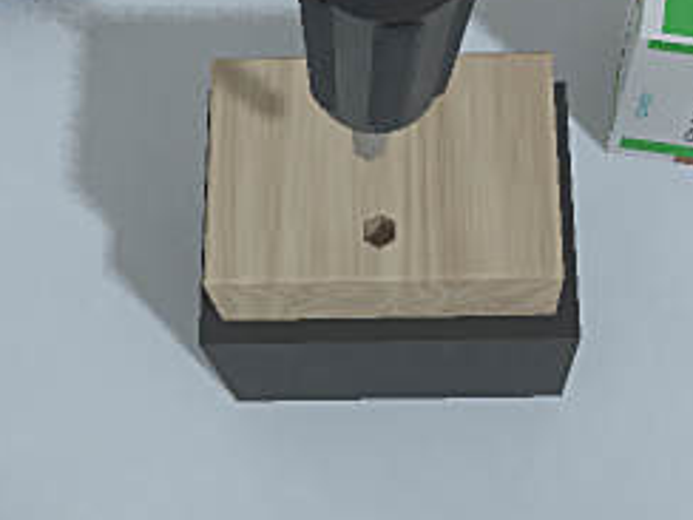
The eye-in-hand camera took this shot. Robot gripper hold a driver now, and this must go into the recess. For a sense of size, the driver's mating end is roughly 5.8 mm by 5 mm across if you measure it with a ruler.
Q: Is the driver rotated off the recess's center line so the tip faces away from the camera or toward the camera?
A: away

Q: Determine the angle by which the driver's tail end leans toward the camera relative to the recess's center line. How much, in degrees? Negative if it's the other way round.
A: 11

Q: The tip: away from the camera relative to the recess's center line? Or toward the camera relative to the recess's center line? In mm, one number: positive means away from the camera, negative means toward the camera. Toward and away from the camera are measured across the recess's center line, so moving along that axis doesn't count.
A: 3

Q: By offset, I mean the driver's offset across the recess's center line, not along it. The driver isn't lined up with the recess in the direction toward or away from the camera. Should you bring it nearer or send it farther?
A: Nearer

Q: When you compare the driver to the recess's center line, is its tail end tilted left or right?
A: right

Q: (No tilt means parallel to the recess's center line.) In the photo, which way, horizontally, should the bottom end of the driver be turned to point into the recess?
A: Right

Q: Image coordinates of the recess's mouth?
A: [379, 230]

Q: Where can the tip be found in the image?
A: [369, 144]

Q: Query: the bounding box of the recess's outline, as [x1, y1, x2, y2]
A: [363, 214, 395, 246]

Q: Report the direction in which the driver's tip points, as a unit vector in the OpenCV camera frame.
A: [-0.03, 0.21, 0.98]

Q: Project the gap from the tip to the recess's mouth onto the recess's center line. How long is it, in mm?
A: 37 mm

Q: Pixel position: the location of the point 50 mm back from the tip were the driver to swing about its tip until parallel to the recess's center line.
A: [350, 12]

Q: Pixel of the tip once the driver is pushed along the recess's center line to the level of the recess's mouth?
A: [379, 214]
